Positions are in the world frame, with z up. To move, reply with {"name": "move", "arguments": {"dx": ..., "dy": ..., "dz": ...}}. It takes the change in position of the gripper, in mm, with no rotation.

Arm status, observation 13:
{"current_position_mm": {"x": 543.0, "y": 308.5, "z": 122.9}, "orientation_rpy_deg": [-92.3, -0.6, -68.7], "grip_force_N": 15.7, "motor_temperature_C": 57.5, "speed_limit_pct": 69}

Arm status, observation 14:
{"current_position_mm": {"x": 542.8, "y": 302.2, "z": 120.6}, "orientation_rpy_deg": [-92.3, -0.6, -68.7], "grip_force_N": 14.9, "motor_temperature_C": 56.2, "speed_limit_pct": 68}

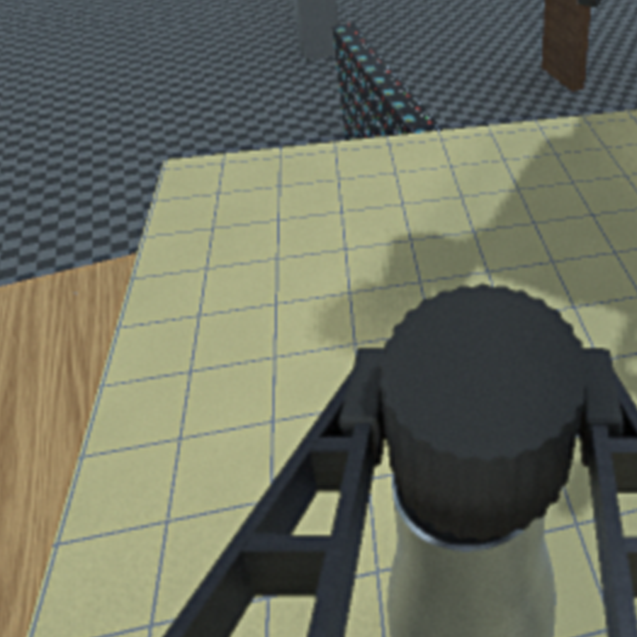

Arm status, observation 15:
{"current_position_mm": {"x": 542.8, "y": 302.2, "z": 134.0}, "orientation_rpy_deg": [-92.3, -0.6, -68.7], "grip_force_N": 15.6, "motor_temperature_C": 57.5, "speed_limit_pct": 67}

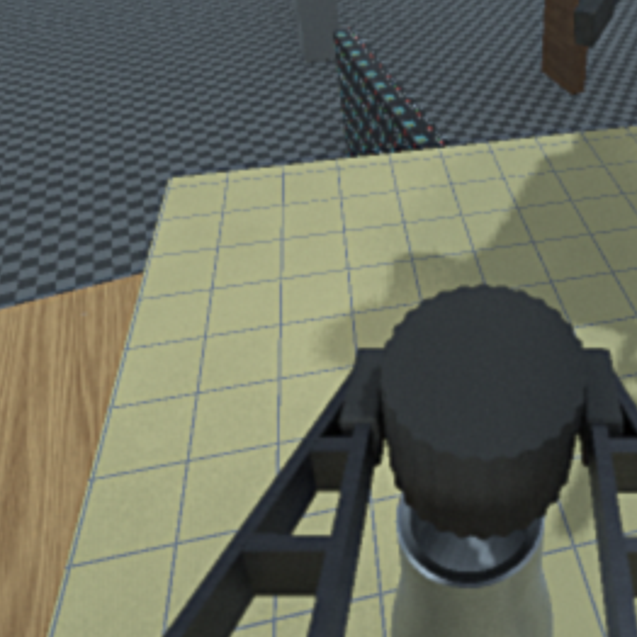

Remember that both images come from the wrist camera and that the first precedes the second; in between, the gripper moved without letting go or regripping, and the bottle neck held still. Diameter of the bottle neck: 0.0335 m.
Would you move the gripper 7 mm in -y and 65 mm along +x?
{"name": "move", "arguments": {"dx": 65.0, "dy": -7.0, "dz": 0.0}}

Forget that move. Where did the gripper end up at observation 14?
{"x": 542.8, "y": 302.2, "z": 120.6}

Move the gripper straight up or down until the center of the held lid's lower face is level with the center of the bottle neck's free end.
{"name": "move", "arguments": {"dx": 0.0, "dy": 0.0, "dz": -20.1}}
